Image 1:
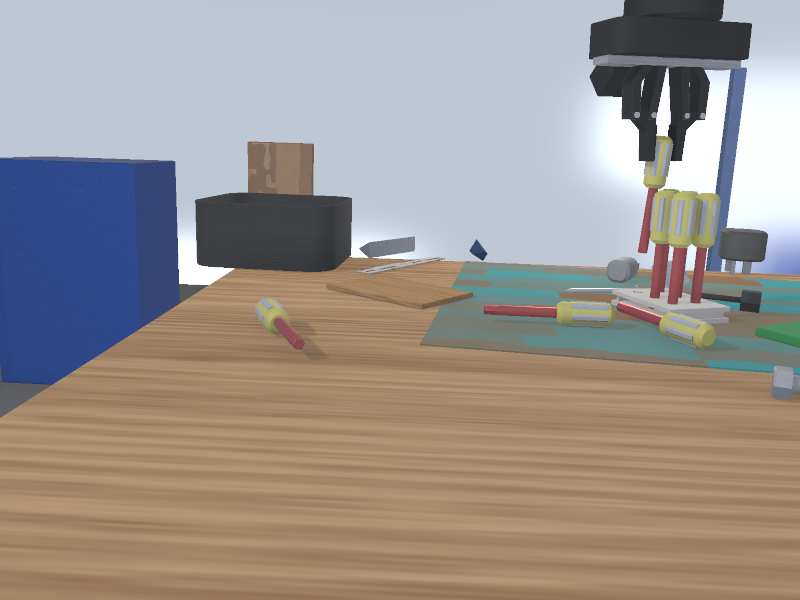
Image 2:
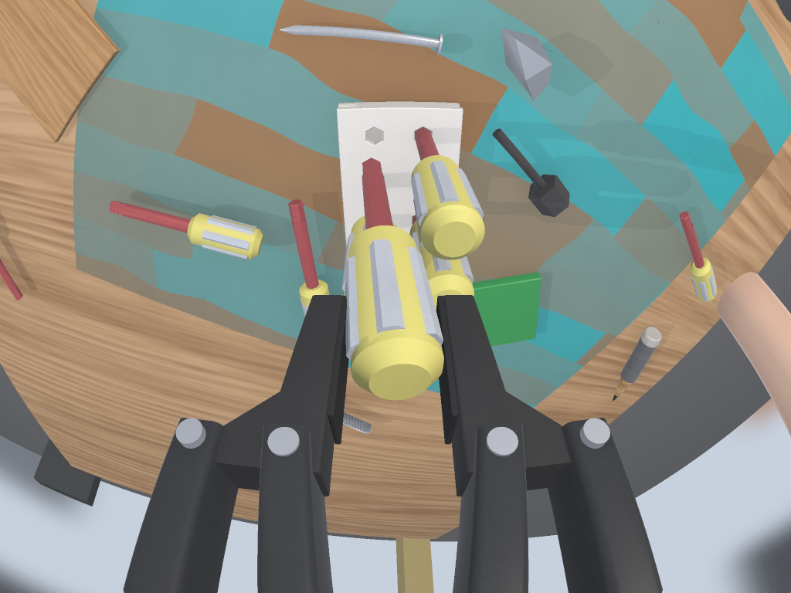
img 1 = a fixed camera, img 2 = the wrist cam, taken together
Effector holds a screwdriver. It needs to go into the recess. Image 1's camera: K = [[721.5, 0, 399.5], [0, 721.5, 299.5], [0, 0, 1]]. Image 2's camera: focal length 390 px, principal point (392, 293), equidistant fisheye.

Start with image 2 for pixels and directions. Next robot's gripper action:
Tilt the screwdriver's back end 4 degrees left, pivoting on its tip. Shift the screwdriver 0.6 mm right and 1.2 mm towards the camera. Then push it straight in.
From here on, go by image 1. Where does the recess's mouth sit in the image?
(638, 291)
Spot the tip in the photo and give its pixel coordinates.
(642, 252)
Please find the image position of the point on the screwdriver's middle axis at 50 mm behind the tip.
(652, 191)
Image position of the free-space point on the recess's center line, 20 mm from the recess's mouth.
(640, 268)
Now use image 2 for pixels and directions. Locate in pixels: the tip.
(371, 166)
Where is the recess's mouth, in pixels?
(374, 136)
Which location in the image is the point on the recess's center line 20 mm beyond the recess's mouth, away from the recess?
(373, 151)
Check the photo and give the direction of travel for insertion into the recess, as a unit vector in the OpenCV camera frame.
[-0.03, -0.65, 0.76]
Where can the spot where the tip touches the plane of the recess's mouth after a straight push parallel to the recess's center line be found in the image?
(372, 138)
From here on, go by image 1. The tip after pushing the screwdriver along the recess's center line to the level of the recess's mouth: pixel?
(638, 292)
